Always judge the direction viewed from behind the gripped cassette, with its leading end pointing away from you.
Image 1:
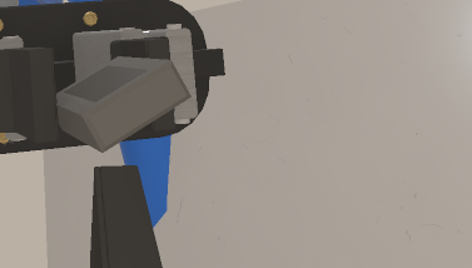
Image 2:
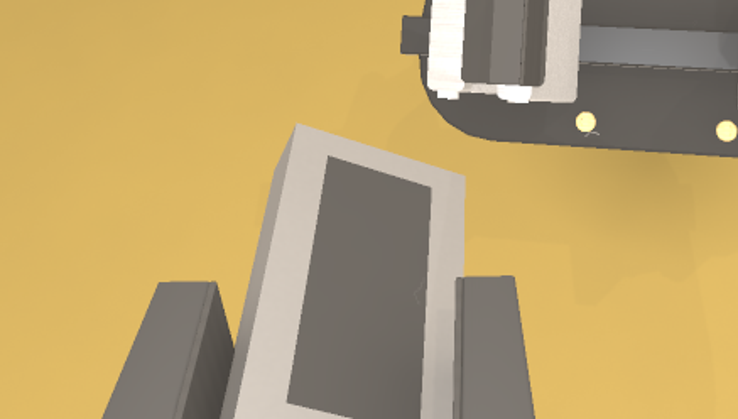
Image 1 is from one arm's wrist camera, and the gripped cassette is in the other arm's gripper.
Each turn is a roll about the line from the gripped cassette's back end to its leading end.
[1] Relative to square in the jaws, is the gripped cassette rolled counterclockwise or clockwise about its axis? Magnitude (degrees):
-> 25 deg clockwise
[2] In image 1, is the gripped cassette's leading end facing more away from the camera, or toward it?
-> Toward
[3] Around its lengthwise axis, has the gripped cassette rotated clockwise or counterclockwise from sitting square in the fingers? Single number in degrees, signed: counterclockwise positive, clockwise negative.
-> -25
